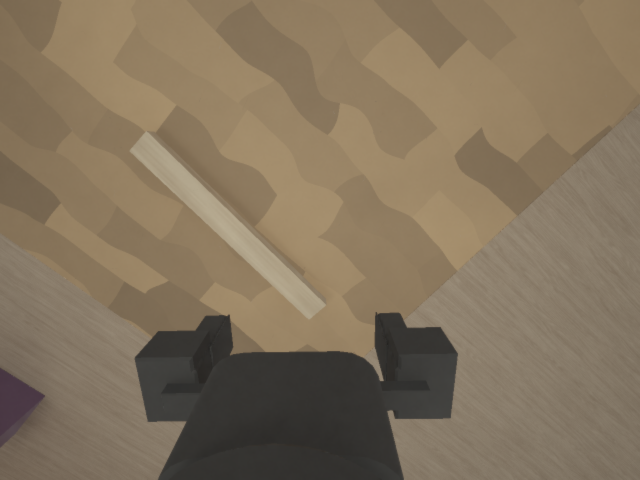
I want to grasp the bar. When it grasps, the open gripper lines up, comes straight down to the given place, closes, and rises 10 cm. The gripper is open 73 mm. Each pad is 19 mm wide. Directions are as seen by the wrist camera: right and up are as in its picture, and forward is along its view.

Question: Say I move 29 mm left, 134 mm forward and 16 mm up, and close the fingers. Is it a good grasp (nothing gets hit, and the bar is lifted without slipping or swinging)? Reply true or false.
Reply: true

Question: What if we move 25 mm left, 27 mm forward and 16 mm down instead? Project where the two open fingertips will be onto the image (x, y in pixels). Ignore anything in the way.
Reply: [201, 345] and [324, 344]

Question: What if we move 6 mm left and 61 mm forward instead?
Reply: [247, 306] and [351, 304]

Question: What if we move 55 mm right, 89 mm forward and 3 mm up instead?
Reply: [332, 295] and [425, 294]

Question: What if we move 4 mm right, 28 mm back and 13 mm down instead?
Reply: [223, 380] and [396, 378]
